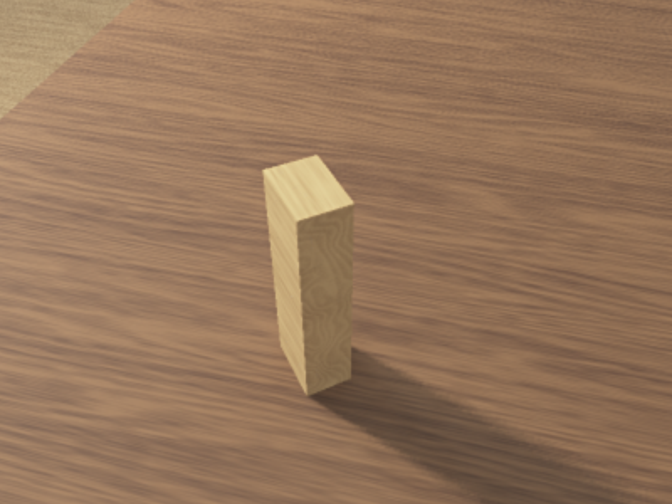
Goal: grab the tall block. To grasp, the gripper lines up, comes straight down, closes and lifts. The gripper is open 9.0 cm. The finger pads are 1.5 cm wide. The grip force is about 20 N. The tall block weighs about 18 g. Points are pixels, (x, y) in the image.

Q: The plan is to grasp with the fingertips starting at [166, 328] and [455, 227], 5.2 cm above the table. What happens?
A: It's held firmly, and lifts cleanly.
